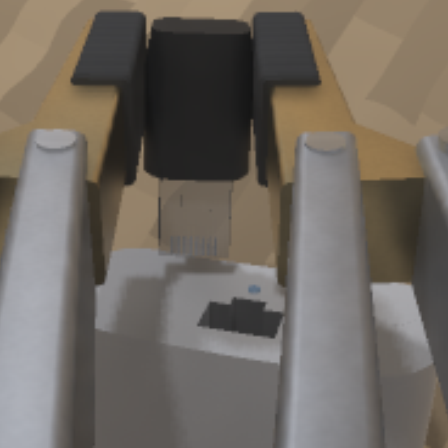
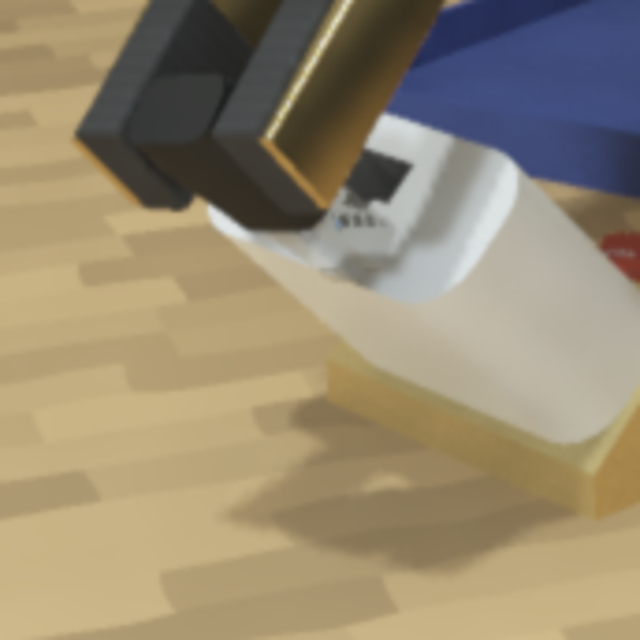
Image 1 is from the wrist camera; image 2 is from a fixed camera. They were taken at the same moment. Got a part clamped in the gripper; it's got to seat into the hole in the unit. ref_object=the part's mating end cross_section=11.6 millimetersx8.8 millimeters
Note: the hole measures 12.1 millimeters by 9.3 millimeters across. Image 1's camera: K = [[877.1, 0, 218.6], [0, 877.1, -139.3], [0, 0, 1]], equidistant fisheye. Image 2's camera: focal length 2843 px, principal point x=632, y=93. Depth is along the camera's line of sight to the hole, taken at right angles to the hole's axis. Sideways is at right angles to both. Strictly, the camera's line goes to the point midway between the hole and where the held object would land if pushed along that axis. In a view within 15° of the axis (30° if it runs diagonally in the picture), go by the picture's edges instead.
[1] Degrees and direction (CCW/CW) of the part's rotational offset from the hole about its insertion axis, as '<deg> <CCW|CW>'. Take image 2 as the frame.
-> 15.3 CCW
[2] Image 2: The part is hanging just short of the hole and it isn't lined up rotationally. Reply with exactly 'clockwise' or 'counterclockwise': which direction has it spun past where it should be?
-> counterclockwise
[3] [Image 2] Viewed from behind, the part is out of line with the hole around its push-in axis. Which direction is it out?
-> Counterclockwise
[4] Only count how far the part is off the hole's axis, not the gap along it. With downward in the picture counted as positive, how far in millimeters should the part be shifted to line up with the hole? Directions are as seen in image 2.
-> -9.0 mm
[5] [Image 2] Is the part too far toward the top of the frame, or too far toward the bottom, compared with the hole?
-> Too far toward the bottom
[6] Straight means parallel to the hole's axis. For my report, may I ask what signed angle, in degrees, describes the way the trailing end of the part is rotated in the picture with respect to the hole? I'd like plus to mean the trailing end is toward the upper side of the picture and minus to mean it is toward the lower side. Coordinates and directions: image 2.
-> -4.1°
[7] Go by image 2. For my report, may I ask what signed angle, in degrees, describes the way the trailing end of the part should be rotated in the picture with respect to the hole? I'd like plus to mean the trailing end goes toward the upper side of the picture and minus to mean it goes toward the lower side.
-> +4.1°
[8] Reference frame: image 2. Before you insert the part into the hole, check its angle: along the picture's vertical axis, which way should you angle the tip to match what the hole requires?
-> Down
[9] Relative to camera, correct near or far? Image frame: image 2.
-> Far
